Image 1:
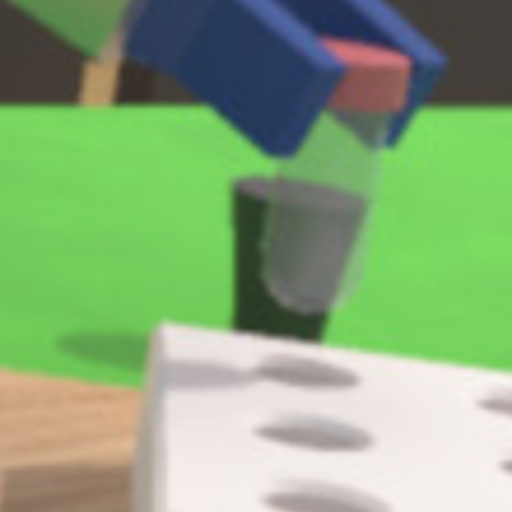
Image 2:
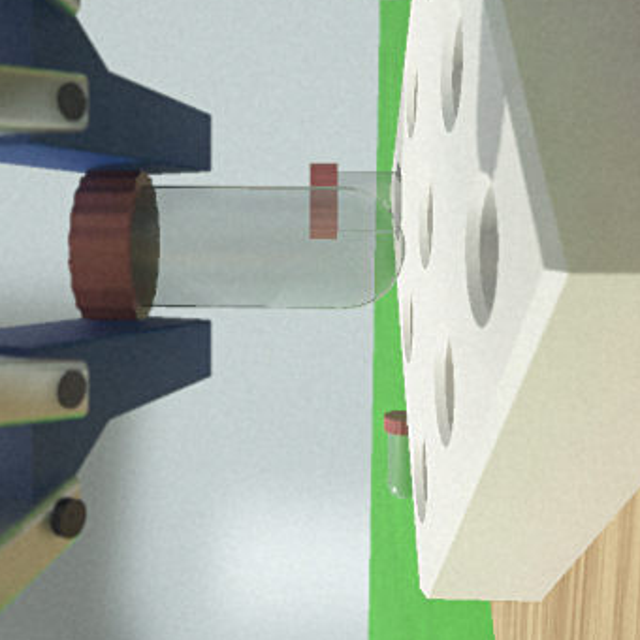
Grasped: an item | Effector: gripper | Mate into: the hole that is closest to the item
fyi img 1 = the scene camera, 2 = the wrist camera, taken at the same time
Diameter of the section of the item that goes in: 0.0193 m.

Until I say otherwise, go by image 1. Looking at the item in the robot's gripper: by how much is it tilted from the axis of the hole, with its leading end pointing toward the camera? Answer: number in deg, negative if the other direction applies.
0
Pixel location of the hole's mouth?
[297, 370]
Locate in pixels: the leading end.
[305, 309]
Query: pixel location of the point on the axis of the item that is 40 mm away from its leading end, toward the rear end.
[338, 102]
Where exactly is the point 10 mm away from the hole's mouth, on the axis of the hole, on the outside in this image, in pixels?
[306, 320]
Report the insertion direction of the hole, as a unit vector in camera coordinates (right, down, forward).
[-0.15, 0.96, 0.22]
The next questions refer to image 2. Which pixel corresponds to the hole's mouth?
[480, 249]
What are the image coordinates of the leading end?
[404, 248]
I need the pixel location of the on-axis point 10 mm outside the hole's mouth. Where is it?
[415, 248]
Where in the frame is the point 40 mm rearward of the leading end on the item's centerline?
[150, 246]
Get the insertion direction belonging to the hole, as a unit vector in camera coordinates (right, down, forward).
[1.00, 0.00, -0.05]
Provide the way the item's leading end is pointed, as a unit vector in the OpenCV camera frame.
[1.00, 0.01, -0.04]
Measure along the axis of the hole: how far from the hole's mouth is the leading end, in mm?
11.9 mm
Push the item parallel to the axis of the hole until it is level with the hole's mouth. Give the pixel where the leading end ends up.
[480, 249]
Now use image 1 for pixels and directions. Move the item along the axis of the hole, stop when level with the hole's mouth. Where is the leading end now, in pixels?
[295, 370]
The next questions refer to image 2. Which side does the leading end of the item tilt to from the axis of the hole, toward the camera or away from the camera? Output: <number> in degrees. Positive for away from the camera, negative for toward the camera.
0
